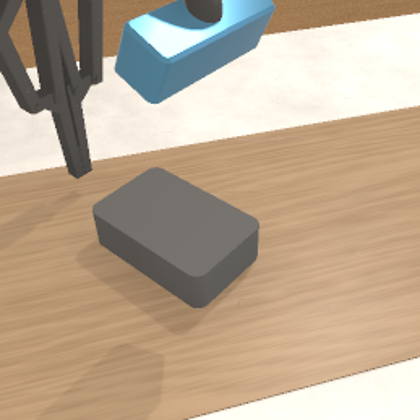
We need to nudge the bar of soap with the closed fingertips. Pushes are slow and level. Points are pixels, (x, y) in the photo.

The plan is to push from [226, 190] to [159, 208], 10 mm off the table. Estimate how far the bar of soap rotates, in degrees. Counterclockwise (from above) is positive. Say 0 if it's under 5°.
26
